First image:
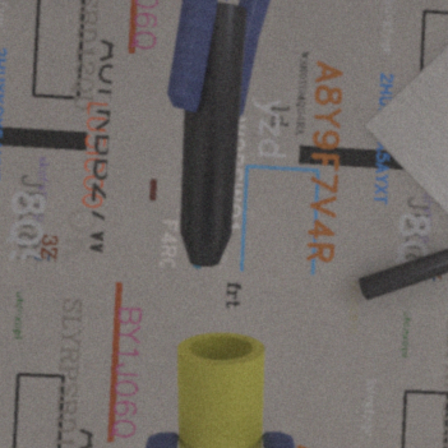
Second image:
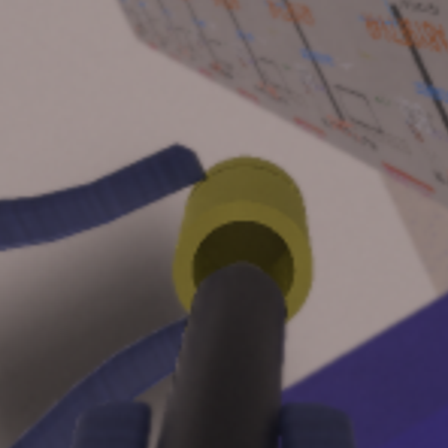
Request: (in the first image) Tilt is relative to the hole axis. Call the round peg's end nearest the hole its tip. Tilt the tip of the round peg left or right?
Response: Right

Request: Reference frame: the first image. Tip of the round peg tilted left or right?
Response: Left

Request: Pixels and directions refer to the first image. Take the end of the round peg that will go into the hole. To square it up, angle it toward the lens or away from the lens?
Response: Toward the lens

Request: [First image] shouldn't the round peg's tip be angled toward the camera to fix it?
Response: yes

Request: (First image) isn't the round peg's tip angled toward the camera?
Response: no

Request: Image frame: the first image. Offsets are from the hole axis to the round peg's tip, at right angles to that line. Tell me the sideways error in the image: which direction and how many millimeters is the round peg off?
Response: Left, 3.8 mm

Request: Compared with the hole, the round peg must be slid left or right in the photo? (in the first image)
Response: Right

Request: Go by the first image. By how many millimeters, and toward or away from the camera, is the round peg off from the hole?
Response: 2.2 mm away from the camera.

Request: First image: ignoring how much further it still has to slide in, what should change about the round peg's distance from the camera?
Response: make it closer
